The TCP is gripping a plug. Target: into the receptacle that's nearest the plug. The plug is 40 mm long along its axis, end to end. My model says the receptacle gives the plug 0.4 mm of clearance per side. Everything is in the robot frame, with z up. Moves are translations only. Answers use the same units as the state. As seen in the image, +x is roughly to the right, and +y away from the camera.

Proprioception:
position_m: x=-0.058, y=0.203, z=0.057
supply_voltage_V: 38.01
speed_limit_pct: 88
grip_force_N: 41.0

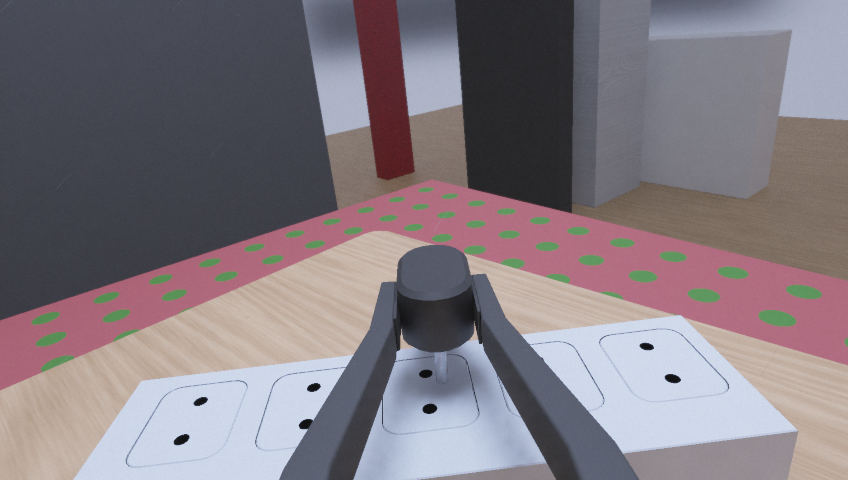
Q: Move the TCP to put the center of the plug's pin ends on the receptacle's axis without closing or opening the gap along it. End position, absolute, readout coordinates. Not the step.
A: x=-0.064, y=0.191, z=0.057
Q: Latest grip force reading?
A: 41.0 N
